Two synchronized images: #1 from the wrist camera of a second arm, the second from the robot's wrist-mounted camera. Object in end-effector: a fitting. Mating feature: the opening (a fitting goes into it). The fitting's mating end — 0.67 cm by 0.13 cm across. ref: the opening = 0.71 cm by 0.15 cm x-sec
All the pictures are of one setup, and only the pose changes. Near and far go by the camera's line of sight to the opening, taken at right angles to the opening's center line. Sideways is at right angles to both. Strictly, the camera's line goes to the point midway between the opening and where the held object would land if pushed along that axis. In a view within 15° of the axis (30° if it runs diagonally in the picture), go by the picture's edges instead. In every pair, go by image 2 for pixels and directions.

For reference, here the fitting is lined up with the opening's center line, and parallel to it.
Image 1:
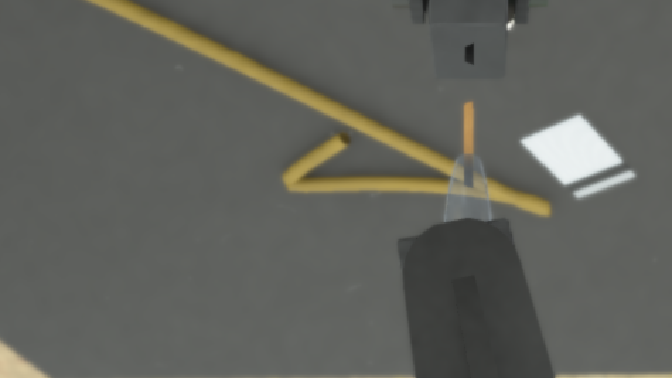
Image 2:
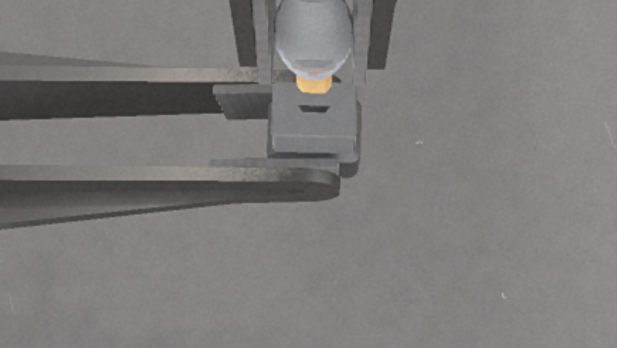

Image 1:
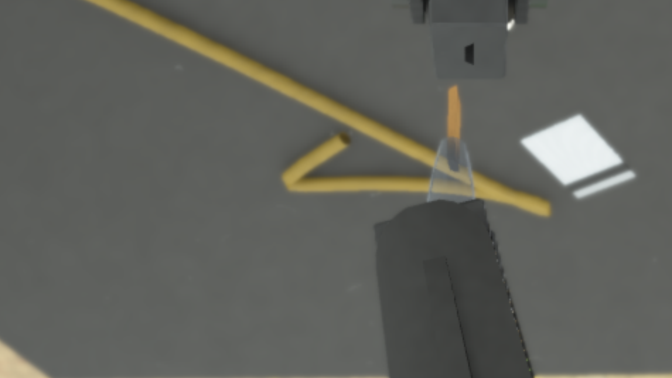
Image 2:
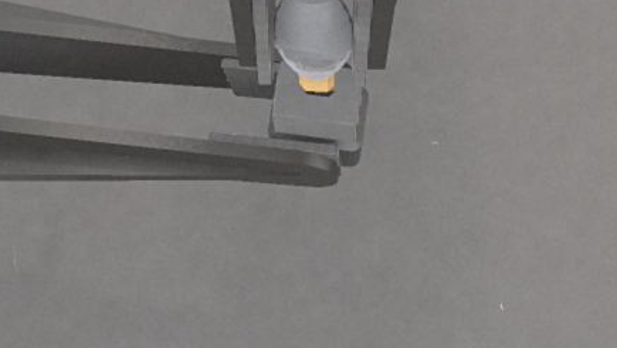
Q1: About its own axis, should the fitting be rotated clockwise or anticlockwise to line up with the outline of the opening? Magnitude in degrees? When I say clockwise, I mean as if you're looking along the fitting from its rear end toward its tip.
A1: 4° clockwise
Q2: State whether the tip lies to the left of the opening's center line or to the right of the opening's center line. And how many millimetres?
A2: 0 mm
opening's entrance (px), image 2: (318, 92)
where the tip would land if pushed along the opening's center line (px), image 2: (316, 102)
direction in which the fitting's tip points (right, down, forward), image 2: [0.04, 0.15, 0.99]
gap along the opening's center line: 7 mm

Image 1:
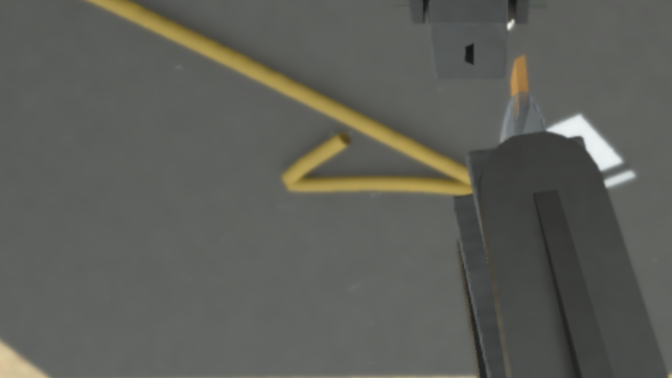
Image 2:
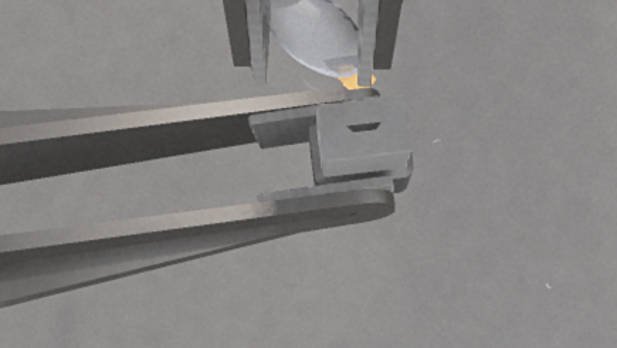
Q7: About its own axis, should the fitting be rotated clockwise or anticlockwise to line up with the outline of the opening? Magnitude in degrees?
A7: 8° anticlockwise
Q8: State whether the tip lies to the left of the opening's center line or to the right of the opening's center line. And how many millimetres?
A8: 2 mm left
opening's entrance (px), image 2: (364, 127)
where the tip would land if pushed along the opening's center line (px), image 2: (359, 91)
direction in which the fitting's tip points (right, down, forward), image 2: [0.38, 0.14, 0.92]
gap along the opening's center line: 3 mm

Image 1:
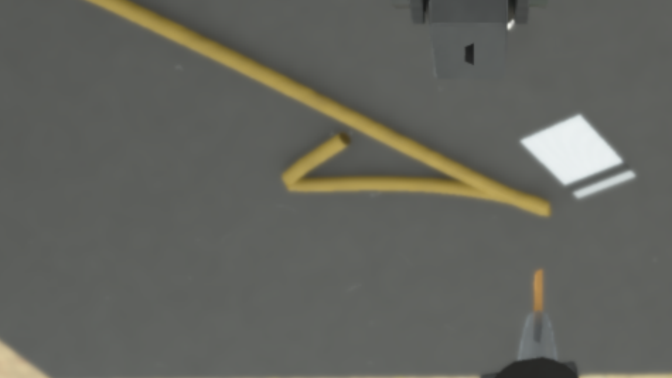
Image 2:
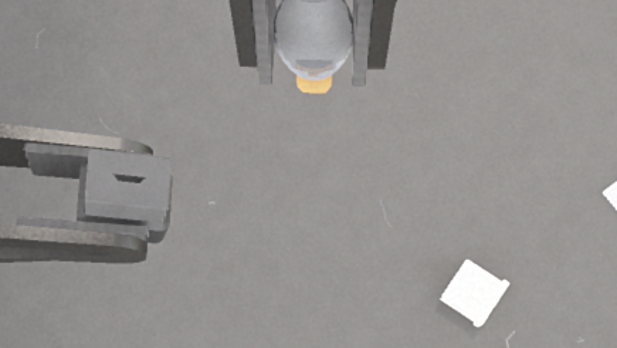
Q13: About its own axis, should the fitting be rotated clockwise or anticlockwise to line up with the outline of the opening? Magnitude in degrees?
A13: 0°
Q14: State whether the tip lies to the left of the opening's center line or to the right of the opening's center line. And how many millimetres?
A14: 27 mm right
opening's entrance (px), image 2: (129, 178)
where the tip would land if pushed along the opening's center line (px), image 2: (279, 143)
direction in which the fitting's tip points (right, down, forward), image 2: [0.02, 0.17, 0.99]
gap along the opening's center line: 28 mm
